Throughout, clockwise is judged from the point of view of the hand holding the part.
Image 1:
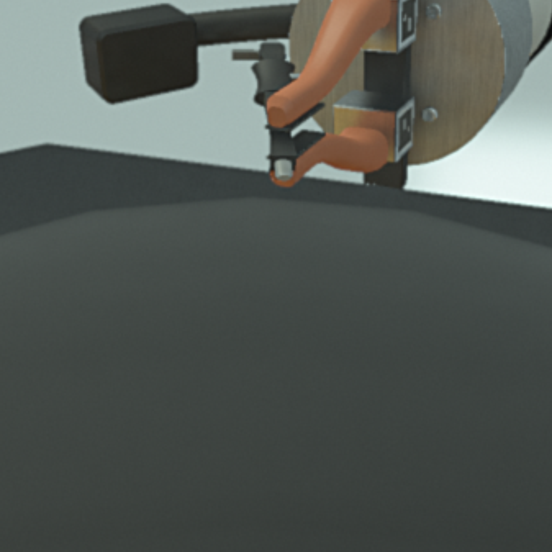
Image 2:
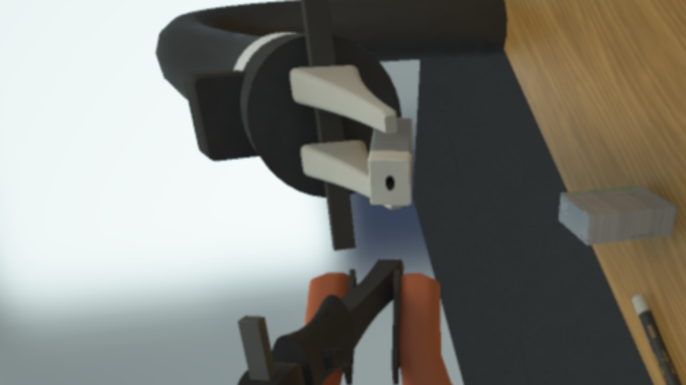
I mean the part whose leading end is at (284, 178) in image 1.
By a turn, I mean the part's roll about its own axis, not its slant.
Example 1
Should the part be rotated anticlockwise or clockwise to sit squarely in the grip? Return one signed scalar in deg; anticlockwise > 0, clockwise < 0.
-4
